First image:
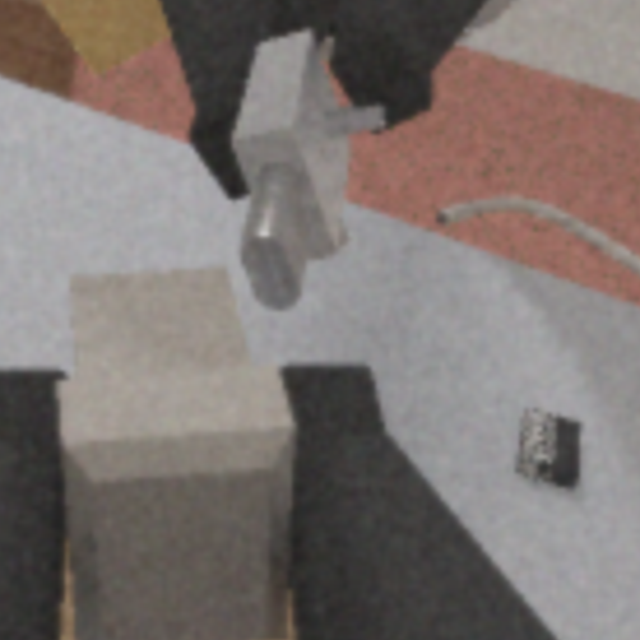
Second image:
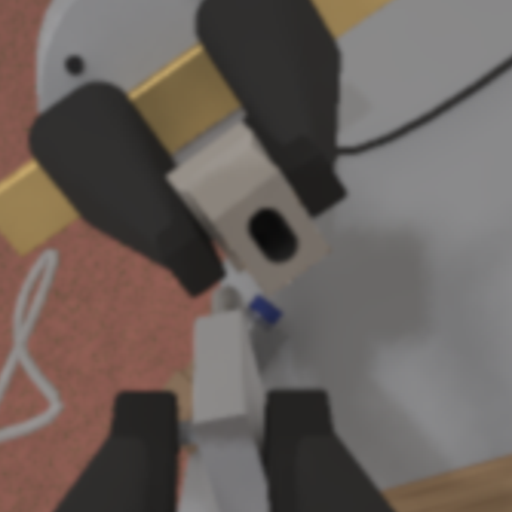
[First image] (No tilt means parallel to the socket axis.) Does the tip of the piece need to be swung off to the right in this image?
Yes.

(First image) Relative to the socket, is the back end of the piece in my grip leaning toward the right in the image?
Yes

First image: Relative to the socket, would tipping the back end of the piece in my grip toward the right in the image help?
No

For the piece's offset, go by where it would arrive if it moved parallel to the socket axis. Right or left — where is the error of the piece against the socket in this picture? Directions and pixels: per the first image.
Right

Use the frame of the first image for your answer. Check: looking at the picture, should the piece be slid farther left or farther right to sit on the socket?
Farther left

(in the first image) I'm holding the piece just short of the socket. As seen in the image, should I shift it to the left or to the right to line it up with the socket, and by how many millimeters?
To the left, 12 mm
